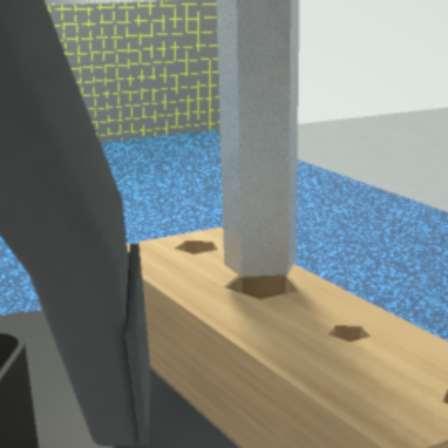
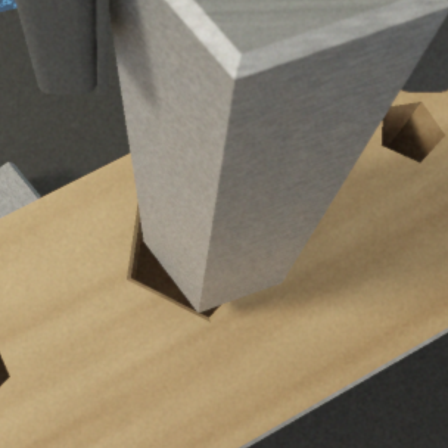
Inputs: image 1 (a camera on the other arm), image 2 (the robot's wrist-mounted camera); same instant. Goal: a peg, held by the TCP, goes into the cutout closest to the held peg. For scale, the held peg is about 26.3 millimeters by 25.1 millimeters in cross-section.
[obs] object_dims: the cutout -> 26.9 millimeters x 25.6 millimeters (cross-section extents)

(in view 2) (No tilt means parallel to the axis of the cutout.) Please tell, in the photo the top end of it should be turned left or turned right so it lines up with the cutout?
right

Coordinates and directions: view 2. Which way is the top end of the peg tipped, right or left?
It's tipped left.

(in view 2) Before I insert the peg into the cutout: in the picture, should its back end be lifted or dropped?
Lifted

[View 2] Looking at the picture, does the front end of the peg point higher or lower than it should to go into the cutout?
higher

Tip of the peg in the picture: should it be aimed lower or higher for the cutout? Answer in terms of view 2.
lower

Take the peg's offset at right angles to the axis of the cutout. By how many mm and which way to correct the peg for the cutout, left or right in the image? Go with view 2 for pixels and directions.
3.8 mm left

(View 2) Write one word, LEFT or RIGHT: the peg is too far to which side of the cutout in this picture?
RIGHT

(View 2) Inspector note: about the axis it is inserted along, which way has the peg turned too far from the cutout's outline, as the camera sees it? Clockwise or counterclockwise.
clockwise

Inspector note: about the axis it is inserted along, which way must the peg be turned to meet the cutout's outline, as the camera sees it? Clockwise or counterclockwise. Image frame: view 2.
counterclockwise

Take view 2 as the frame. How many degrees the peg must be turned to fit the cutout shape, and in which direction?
27° counterclockwise

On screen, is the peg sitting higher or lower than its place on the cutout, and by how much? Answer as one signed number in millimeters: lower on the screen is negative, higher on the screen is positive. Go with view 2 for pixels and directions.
-1.2 mm

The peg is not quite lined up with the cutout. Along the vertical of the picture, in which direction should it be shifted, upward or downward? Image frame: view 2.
Upward

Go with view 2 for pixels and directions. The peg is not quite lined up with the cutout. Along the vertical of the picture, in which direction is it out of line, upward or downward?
Downward
